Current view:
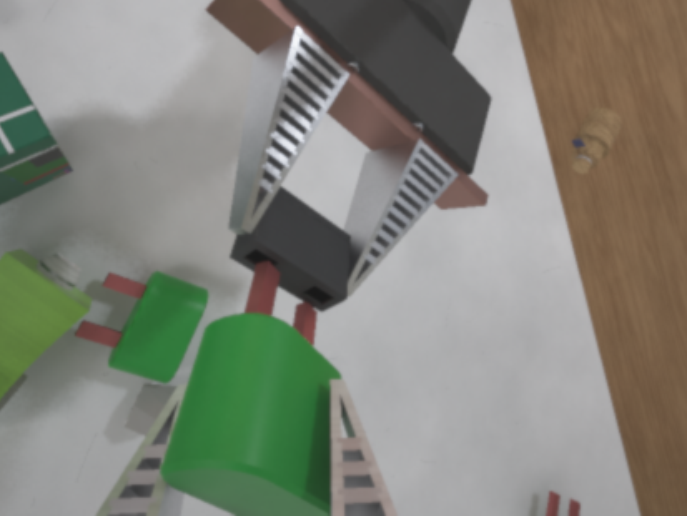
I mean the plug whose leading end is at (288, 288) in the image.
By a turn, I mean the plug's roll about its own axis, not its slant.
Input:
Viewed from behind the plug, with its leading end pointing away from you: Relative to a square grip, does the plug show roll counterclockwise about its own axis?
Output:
yes
